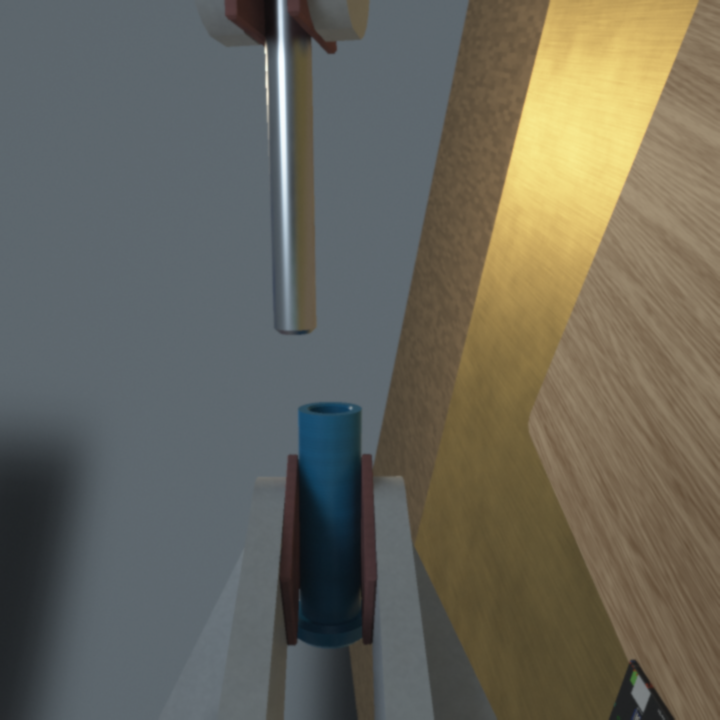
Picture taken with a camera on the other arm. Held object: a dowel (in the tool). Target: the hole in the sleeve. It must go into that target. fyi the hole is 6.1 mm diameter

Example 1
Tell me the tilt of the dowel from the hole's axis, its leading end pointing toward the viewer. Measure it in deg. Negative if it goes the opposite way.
-2.8

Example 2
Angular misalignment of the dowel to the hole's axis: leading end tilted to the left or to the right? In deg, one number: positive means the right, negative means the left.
0.6

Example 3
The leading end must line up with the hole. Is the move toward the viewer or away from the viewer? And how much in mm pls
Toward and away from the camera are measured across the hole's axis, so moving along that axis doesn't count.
7 mm away

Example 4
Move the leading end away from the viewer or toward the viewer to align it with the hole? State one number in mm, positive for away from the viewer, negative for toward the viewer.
7

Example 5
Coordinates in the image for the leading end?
(295, 332)

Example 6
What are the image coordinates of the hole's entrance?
(330, 408)

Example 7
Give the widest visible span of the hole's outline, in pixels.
41

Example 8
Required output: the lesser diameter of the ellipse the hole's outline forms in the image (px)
9

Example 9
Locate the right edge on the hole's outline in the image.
(350, 408)

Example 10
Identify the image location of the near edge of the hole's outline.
(330, 413)

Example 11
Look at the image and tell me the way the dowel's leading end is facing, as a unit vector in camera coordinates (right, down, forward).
[0.00, 0.98, 0.20]

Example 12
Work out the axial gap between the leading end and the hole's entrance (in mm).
12

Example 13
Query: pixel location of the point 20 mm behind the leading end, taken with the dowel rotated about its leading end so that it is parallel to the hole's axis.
(293, 179)

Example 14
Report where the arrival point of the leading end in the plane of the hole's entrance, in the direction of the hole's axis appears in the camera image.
(296, 420)
